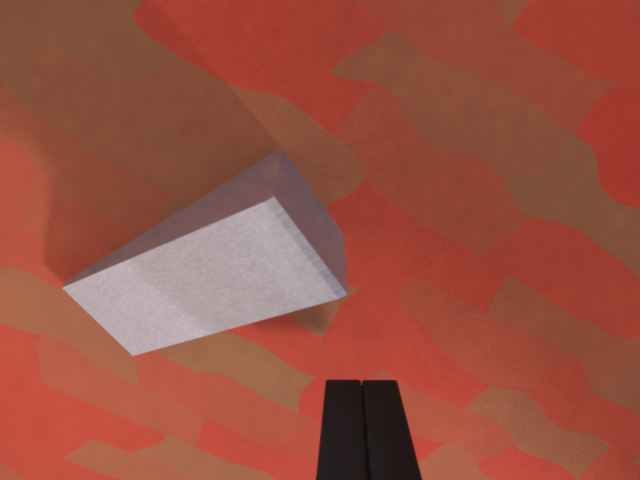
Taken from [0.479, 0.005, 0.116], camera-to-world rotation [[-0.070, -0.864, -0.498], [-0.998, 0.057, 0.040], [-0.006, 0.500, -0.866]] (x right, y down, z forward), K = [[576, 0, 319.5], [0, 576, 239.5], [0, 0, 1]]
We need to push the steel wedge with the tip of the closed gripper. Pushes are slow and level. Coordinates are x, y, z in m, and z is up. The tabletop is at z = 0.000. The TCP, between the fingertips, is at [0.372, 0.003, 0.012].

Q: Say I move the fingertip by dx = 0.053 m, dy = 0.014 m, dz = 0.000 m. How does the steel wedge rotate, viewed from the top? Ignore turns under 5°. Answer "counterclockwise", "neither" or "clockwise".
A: counterclockwise
